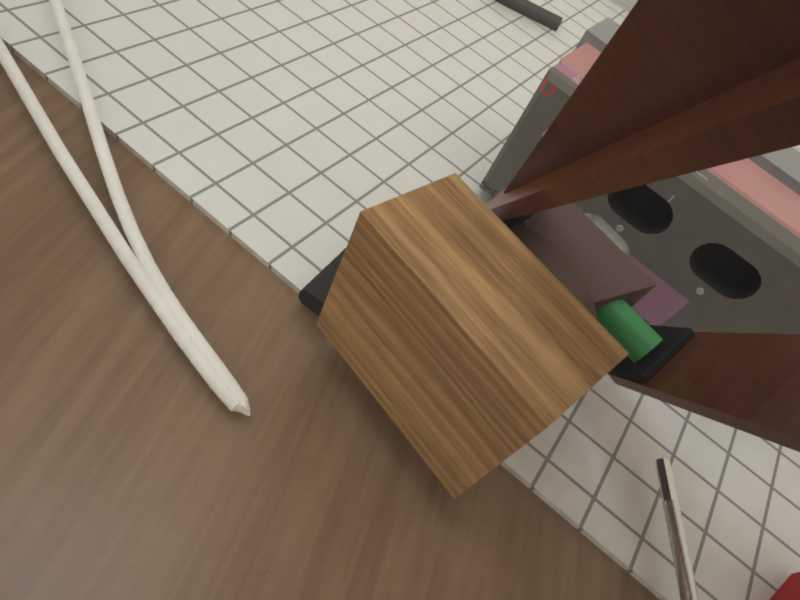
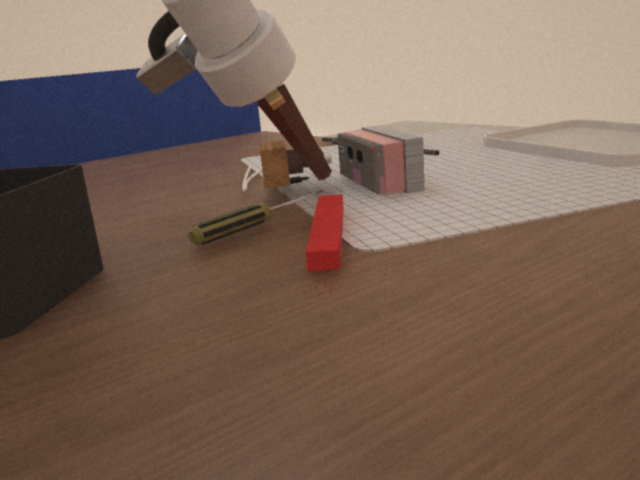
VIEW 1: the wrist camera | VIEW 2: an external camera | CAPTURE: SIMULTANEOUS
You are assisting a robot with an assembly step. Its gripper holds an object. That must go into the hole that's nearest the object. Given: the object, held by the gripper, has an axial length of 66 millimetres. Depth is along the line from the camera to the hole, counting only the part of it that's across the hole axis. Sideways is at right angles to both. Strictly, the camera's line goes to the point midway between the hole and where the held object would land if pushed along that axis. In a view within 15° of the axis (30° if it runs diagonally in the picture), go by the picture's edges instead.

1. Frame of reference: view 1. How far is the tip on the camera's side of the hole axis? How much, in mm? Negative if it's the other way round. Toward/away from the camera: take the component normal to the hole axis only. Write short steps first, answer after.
View 1: tip at [601, 242], hole at [639, 206]
View 2: tip at [330, 157], hole at [350, 152]
Let g be the gap along the axis, d the offset away from view 1's camera, and s the offset to the right in view 1
s ≈ -1.8 mm
In view 1 it looks 11.7 mm out along the axis: 0.5 g + 0.87 d + 0.01 s = 11.7
In view 2 it looks 19.5 mm out along the axis: 0.95 g + 0.04 d - 0.31 s = 19.5
Solving: g = 19.9 mm, d = 2.1 mm
Answer: -2.1
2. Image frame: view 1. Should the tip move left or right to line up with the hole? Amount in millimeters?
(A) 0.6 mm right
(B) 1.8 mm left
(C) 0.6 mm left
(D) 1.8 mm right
D
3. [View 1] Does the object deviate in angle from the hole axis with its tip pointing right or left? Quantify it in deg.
11 deg right
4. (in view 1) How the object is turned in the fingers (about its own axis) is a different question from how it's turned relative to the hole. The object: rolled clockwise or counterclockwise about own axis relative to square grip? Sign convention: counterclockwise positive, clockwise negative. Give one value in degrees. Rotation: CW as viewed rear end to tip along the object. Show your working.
Across its tip, its midline runs from [578, 219] to [624, 265]
Square in the fingers, that would run from [585, 213] to [616, 270]
So it's rolled about 20° counterclockwise
Answer: 20
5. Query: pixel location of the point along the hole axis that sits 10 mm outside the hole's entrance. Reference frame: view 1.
[626, 223]
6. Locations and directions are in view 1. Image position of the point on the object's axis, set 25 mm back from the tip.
[541, 280]
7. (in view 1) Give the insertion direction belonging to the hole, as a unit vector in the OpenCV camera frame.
[0.59, -0.51, 0.63]
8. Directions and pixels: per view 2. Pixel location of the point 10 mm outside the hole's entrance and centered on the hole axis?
[340, 153]
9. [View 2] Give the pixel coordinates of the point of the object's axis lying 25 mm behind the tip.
[304, 160]
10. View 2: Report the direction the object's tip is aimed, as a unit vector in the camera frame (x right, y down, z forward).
[0.99, -0.12, 0.06]
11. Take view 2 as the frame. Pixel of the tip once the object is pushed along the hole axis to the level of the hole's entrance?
[349, 154]
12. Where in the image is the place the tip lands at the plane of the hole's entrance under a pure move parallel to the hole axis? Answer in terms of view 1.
[629, 208]
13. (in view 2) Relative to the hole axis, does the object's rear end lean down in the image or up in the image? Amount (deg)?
1 deg up
